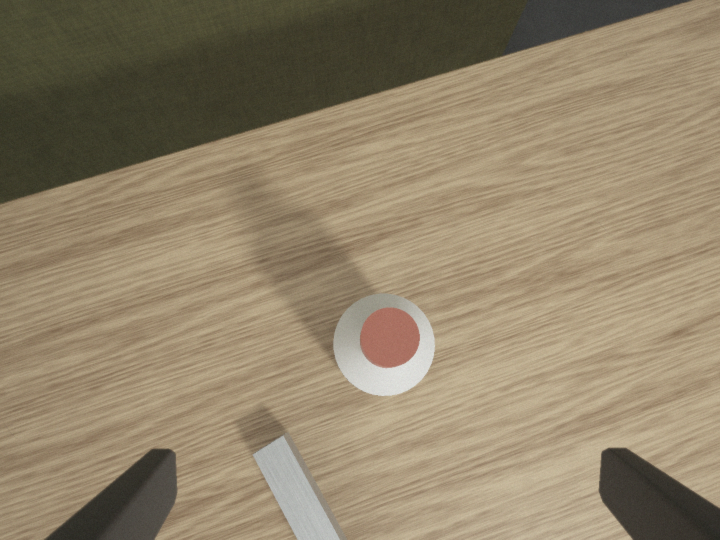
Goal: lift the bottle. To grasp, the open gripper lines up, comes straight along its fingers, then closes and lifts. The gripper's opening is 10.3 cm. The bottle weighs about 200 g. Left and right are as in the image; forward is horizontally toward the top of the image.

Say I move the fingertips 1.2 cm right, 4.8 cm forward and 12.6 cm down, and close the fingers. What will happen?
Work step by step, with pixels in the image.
Open fingertips: [291, 328] and [491, 328]
Their height above the table: 11.9 cm
Way in: clear.
The fingers overlap it by 2.4 cm from their tips.
Width at the pads: 2.8 cm
Once gripped, the pads press on it head-on.
Weight: about 200 g
Center of mass: [379, 348]
The pads can hold that.
Answer: It's held firmly, and lifts cleanly.

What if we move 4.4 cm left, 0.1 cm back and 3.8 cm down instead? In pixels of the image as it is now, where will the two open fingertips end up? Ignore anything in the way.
[77, 454] and [405, 453]

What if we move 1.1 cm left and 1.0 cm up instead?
[110, 481] and [573, 480]

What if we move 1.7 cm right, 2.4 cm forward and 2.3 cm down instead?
[265, 374] and [608, 374]

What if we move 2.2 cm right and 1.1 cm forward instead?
[269, 427] and [681, 426]
